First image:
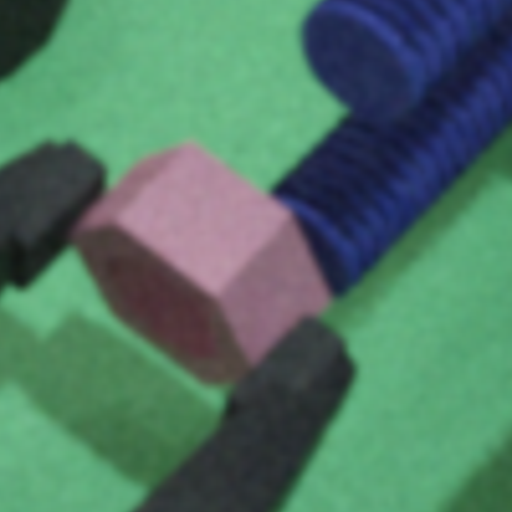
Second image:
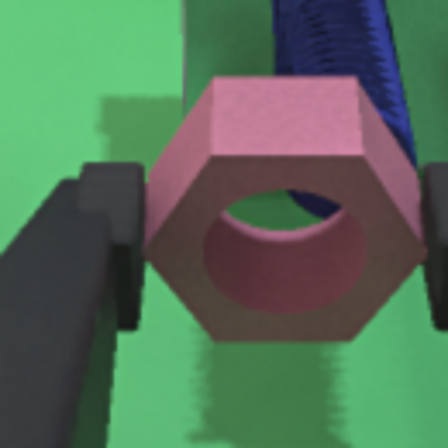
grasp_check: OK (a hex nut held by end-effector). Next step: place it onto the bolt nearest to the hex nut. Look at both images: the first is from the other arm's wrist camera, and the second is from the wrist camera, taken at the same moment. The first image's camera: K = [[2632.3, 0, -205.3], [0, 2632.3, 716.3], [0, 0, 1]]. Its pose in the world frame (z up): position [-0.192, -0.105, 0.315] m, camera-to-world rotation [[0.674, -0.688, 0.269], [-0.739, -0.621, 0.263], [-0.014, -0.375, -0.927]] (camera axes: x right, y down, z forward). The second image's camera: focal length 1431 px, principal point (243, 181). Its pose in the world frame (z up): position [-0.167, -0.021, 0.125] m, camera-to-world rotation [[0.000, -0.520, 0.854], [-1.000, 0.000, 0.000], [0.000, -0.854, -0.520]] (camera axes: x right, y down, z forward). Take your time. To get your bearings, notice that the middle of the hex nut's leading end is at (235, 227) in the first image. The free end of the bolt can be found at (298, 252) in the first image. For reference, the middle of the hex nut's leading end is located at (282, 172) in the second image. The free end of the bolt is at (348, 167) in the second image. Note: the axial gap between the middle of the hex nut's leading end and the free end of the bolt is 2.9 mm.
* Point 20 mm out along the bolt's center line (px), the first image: (192, 361)
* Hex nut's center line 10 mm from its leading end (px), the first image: (181, 286)
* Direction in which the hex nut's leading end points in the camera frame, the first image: [0.67, -0.73, 0.15]
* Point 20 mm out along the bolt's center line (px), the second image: (361, 269)
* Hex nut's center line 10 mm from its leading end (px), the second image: (284, 231)
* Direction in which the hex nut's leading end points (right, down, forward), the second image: [0.00, -0.62, 0.78]
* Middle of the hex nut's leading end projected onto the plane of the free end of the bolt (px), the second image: (281, 159)
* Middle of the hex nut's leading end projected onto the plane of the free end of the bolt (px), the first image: (250, 211)

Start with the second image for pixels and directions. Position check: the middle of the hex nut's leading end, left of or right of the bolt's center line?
Left

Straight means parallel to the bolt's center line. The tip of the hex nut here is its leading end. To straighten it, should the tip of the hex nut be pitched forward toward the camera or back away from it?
The tip should be pitched back away from the camera.

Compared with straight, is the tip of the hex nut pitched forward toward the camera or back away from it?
The tip is pitched forward toward the camera.

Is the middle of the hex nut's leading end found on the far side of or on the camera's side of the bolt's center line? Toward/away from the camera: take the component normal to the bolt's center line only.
Camera's side

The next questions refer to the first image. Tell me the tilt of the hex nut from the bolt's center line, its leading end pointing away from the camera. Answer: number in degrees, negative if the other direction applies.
-7

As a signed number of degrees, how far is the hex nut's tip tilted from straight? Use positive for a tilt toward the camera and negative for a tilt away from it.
+7°
